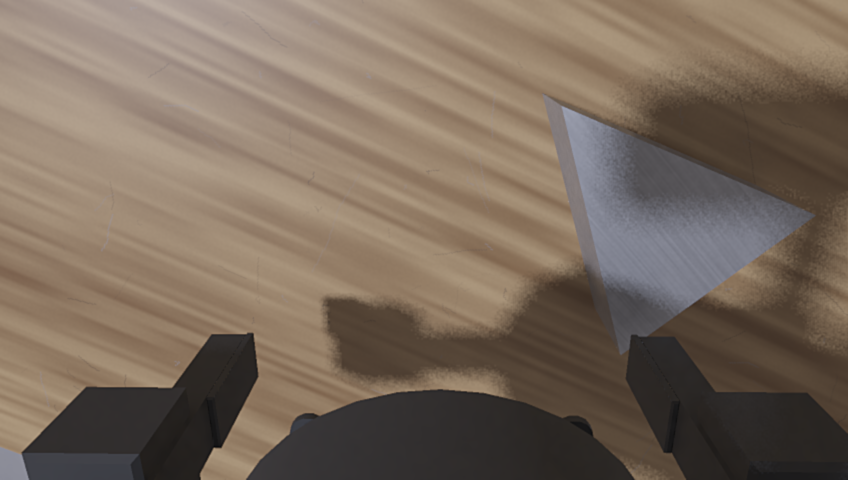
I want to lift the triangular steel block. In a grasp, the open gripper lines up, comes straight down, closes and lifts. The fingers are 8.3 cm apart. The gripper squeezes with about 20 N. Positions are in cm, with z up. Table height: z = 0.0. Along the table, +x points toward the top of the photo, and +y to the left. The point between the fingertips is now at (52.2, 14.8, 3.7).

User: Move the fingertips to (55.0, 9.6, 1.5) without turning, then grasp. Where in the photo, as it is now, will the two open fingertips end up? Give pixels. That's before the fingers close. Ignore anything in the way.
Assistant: (485, 208) and (833, 208)

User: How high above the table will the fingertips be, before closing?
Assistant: 1.5 cm

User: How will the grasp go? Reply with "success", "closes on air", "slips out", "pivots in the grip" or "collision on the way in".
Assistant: success
